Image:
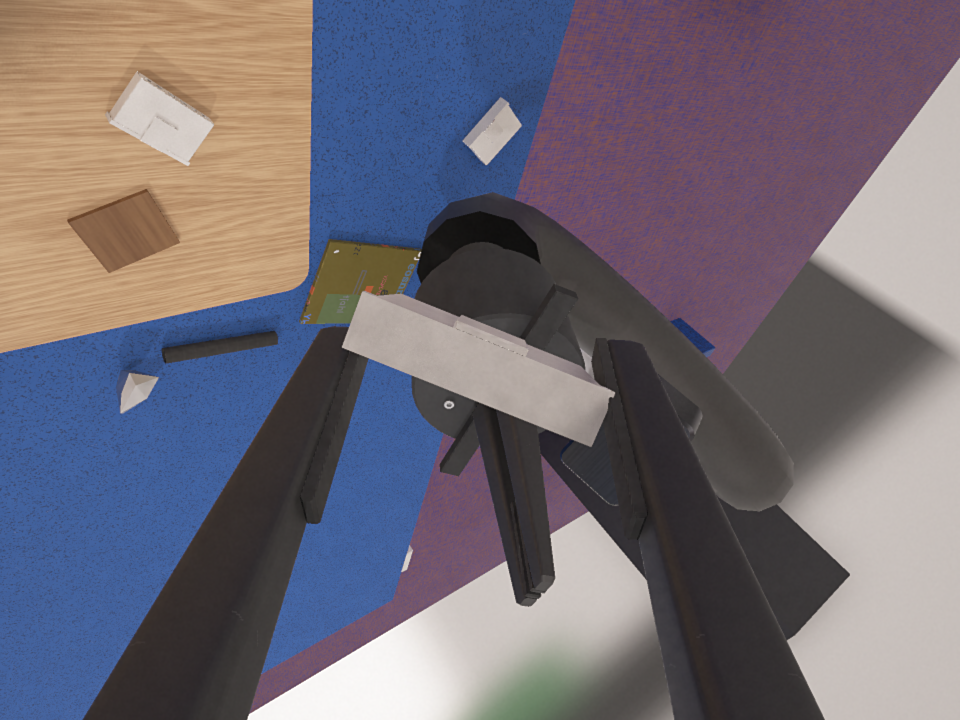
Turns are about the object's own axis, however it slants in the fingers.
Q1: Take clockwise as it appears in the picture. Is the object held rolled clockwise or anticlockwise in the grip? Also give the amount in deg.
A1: 19° clockwise

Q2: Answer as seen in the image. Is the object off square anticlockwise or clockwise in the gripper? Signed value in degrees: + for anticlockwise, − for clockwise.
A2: -19

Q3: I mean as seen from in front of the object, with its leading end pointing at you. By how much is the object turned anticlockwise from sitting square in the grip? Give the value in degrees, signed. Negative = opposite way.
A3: 19

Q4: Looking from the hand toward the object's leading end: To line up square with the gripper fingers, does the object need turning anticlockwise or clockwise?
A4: Anticlockwise
